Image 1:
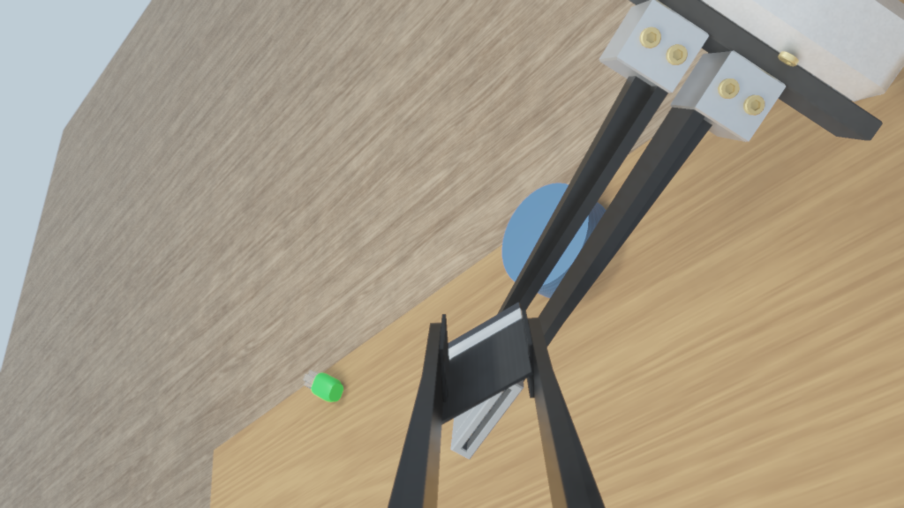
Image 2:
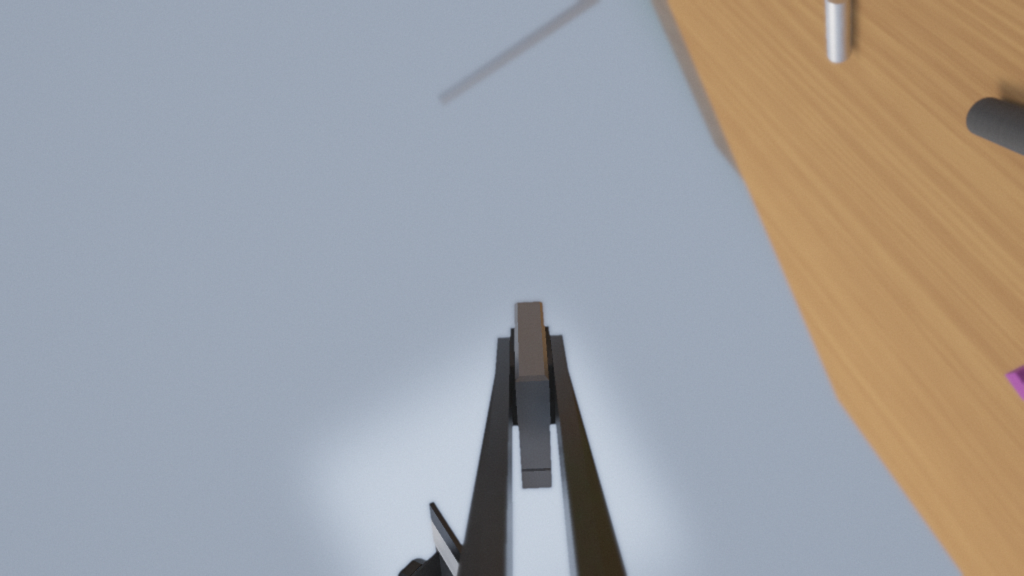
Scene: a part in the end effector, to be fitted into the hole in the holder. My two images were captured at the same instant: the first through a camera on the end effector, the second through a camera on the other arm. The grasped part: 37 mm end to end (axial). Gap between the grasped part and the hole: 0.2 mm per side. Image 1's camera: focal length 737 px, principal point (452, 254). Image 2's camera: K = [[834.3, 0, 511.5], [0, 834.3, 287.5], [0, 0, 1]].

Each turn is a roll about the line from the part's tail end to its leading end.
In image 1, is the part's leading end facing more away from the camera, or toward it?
away
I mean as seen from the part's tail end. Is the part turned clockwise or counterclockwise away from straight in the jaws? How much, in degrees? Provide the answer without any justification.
counterclockwise, 29°
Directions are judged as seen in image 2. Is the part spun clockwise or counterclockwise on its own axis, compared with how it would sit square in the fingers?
clockwise
